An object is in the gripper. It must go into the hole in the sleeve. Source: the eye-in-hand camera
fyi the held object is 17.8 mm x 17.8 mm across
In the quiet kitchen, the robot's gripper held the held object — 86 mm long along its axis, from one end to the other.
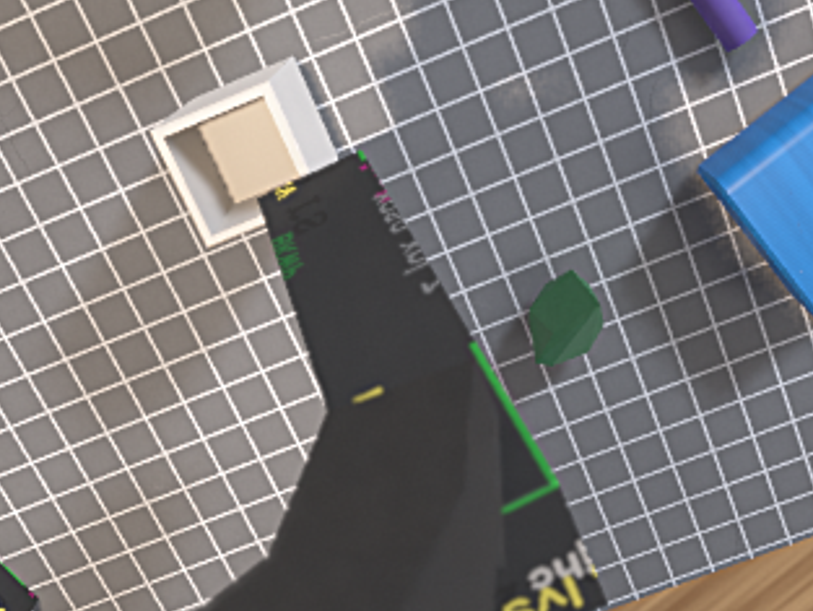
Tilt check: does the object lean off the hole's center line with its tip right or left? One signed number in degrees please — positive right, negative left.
-14
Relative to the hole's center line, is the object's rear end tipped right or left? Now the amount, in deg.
14° right
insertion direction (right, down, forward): [-0.02, -0.33, 0.94]
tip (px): (331, 220)
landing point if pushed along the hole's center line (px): (337, 200)
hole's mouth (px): (236, 167)
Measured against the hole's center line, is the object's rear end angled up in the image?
no
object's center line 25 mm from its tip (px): (364, 291)
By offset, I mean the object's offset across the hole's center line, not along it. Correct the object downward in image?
No
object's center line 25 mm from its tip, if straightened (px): (318, 264)
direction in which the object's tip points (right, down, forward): [-0.27, -0.47, 0.84]
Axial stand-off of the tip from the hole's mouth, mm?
Unclear when looking along the axis: roughly 6 to 26 mm. A side view would settle it.
